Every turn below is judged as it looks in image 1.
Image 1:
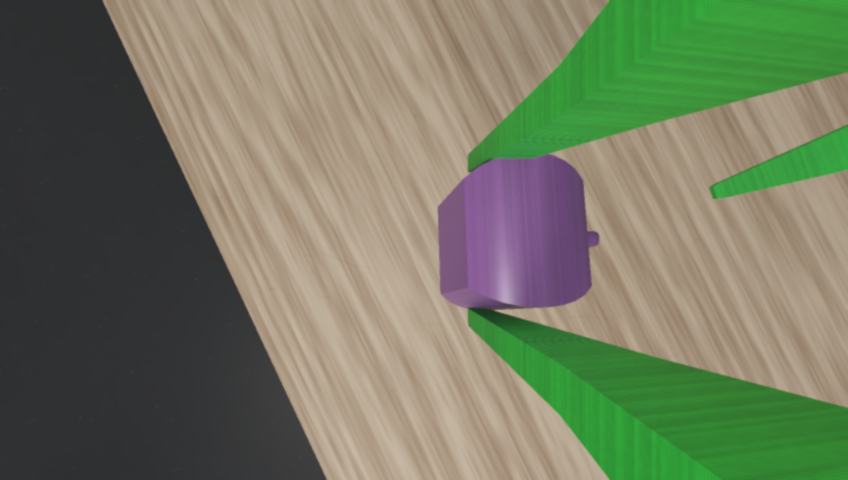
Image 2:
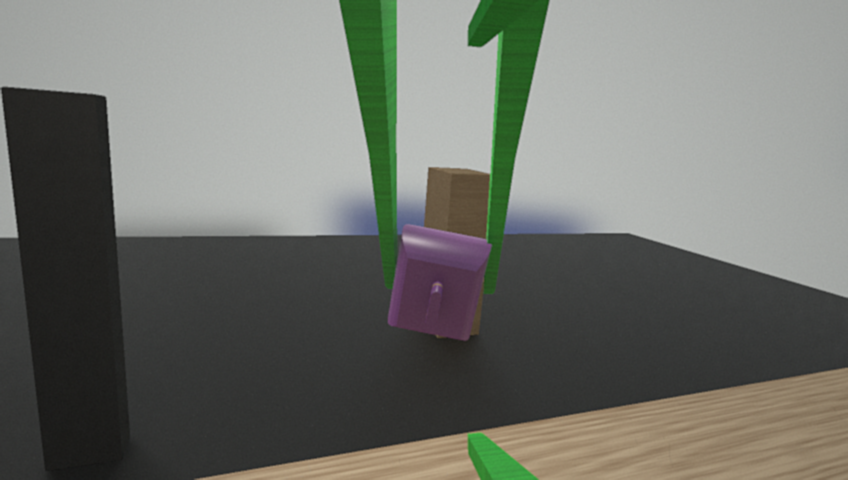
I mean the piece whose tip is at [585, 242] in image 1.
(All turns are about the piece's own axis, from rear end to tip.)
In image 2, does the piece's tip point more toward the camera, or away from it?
toward
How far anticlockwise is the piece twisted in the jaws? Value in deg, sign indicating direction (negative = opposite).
9.2
